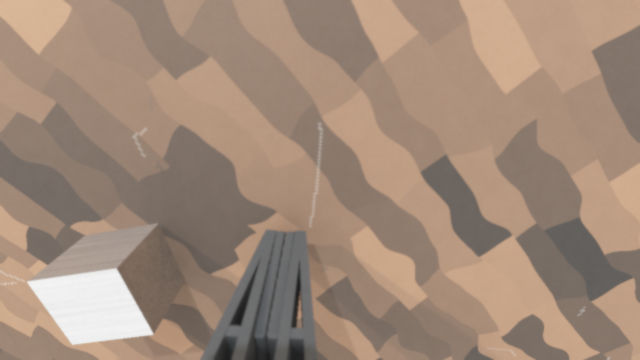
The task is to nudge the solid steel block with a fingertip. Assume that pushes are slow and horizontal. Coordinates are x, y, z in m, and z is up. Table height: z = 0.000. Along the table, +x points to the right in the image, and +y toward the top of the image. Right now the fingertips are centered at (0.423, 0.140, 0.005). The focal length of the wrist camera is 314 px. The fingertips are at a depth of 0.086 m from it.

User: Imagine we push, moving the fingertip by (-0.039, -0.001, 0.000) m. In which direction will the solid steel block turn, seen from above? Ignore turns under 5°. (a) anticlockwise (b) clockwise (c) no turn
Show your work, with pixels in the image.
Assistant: The push goes from (286, 244) to (145, 245).
In the image, it goes mostly left.
The center of mass is at (117, 281). Projected to the push's height, it's at (127, 269).
The push's line passes above the center of mass.
Pushing left, above the center of mass, turns it counterclockwise.
Answer: a
